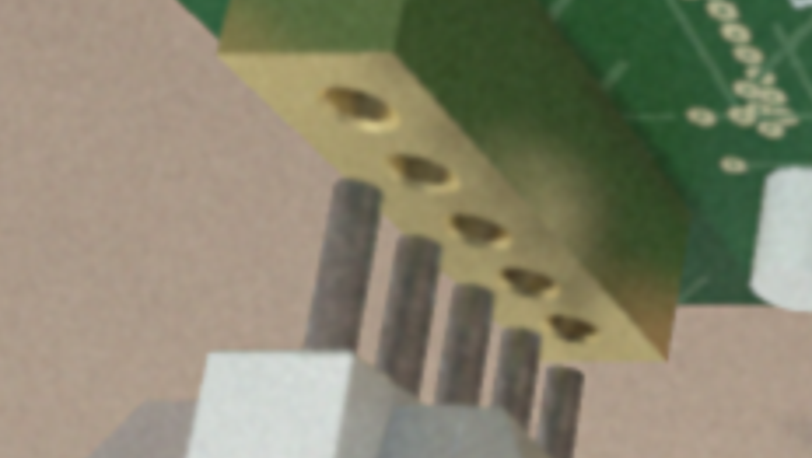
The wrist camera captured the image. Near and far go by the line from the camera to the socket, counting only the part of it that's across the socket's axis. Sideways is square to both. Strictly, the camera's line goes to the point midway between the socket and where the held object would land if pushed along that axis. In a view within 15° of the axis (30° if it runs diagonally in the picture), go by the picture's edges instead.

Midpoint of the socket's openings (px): [476, 232]
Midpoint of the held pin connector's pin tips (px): [474, 291]
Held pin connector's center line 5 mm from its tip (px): [459, 382]
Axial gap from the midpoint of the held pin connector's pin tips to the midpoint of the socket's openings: 0.0029 m
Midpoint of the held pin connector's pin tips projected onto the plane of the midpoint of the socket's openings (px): [485, 241]

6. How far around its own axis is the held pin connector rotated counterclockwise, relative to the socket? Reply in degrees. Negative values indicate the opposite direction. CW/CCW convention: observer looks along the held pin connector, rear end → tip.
-1.8

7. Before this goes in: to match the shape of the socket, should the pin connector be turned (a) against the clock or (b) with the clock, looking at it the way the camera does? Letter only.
a

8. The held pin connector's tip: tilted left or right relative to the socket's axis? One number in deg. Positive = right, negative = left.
-2.1

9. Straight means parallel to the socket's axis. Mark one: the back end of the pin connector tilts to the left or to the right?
right

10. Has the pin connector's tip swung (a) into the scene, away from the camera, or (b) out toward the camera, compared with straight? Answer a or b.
b

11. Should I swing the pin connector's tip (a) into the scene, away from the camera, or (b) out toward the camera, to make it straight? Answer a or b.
a

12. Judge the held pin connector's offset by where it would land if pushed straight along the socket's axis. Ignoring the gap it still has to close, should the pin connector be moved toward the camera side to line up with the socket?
Yes

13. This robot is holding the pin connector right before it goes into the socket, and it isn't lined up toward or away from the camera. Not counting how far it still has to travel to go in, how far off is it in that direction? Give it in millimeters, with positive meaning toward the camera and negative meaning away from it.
-0.7 mm
